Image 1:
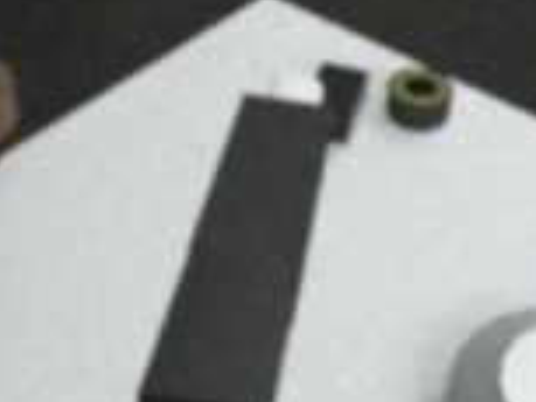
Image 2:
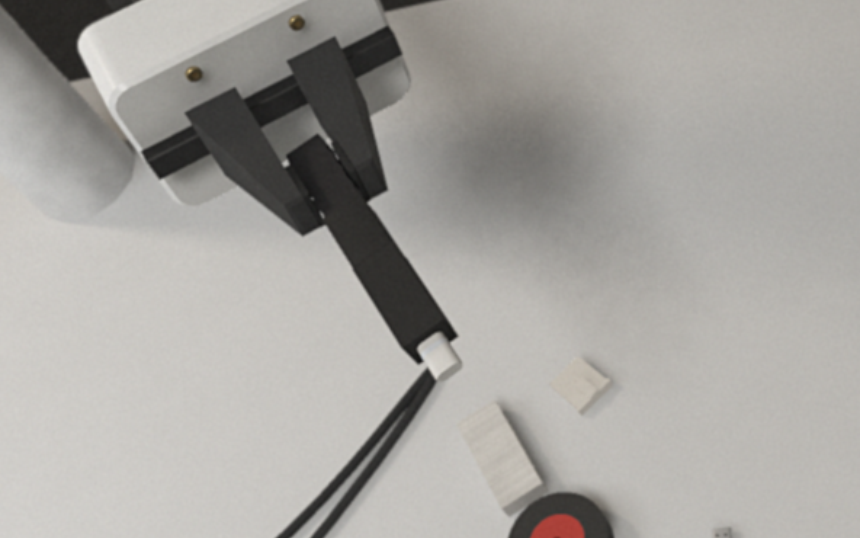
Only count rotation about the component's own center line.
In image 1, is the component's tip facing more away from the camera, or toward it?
Away
